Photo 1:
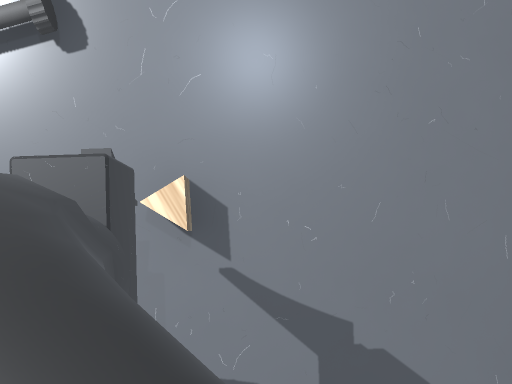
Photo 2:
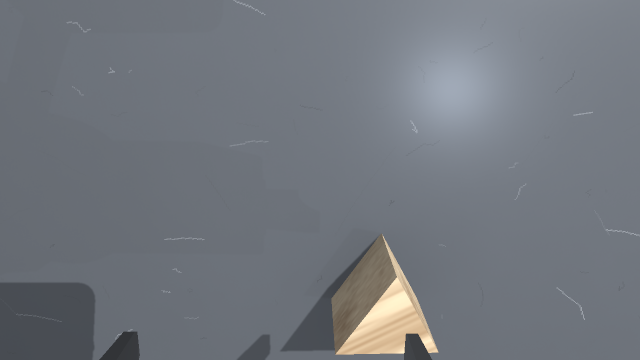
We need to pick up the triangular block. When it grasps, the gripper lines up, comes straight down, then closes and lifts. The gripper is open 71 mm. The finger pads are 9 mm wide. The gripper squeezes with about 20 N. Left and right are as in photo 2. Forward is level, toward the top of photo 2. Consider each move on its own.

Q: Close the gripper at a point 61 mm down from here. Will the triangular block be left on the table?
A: Yes.

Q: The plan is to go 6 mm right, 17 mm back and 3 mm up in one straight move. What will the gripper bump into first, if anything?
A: Nothing

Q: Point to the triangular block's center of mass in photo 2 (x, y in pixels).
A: (382, 300)

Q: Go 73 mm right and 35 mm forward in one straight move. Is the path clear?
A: Yes
